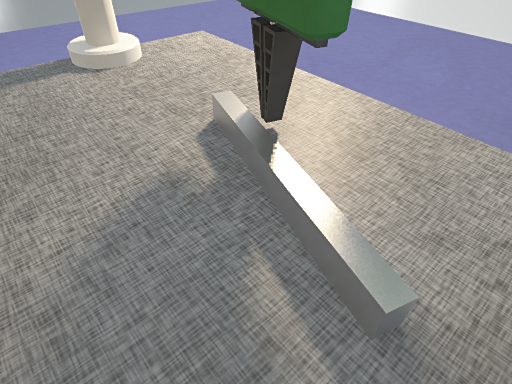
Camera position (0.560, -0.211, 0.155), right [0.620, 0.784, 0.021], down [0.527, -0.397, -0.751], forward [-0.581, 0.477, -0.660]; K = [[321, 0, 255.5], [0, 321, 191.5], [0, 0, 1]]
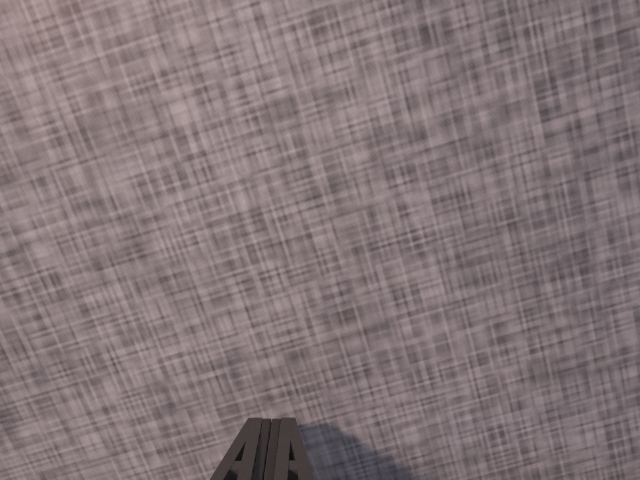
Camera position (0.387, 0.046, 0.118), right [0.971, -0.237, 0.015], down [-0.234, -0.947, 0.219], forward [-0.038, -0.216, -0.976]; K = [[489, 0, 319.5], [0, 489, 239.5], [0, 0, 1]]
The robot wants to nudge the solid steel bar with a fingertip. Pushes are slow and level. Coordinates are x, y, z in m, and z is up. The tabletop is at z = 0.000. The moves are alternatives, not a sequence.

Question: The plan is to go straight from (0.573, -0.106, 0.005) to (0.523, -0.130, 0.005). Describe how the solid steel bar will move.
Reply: It slides, and turns clockwise by about 10° (seen from above).

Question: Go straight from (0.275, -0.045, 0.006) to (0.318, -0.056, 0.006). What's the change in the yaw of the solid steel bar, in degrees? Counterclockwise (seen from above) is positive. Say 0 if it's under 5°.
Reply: 0

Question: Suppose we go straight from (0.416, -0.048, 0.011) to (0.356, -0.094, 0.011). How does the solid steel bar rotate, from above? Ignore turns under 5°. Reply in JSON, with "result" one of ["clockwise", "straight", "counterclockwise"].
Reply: {"result": "counterclockwise"}

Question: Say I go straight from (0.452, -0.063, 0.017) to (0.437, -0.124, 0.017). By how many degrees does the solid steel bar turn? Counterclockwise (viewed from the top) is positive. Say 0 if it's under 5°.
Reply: -25

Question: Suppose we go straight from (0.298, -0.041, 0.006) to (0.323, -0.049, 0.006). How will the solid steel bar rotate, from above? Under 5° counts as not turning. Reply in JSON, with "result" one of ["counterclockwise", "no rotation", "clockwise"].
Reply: {"result": "no rotation"}

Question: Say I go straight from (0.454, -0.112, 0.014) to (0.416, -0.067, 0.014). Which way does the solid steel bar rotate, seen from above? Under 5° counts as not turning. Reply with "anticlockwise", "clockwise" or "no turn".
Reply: no turn
